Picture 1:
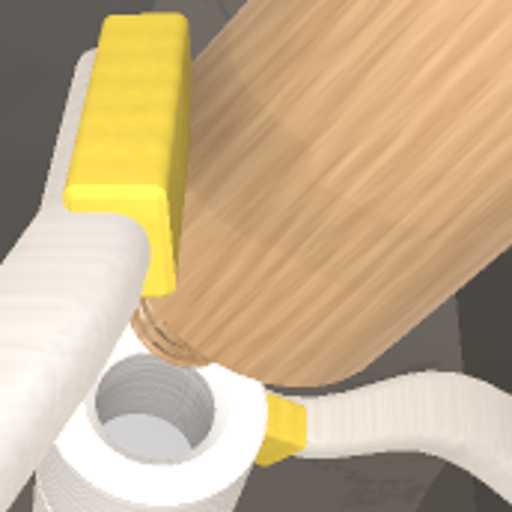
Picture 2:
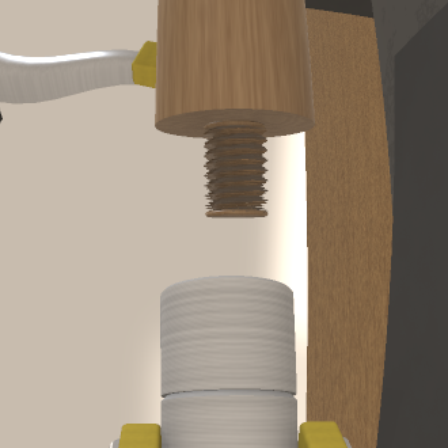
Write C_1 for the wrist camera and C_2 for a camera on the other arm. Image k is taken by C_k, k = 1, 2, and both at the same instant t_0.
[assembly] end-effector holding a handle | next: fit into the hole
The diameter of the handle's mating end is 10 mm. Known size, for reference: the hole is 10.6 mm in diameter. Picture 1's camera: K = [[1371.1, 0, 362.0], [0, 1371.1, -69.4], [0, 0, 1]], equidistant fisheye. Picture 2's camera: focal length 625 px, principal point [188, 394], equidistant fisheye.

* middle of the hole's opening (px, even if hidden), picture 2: [226, 293]
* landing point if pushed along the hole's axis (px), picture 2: [238, 292]

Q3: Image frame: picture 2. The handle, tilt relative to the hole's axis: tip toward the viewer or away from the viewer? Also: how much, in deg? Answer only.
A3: 18.7° away

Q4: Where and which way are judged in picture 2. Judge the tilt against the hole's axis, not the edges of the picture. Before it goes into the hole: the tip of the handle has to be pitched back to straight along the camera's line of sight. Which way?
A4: Toward the lens
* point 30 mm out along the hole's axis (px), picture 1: [205, 212]
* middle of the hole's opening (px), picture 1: [156, 399]
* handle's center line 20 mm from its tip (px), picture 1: [303, 195]
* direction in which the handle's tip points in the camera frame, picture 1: [-0.53, 0.61, 0.58]

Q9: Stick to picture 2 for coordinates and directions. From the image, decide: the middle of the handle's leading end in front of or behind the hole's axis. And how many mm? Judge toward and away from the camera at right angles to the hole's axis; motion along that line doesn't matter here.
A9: 0 mm
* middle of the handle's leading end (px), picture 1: [178, 315]
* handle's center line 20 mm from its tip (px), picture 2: [234, 90]
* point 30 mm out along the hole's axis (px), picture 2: [221, 118]

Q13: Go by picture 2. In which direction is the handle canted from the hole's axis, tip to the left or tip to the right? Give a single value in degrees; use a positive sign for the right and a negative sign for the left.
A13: -0.9
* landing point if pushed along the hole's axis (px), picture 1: [161, 381]

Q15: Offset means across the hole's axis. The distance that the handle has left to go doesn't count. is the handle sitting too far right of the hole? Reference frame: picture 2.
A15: yes

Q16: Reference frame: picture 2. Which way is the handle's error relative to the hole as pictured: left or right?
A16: Right
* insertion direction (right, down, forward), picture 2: [0.01, 1.00, -0.09]
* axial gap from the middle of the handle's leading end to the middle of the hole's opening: 12 mm
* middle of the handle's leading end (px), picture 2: [236, 216]
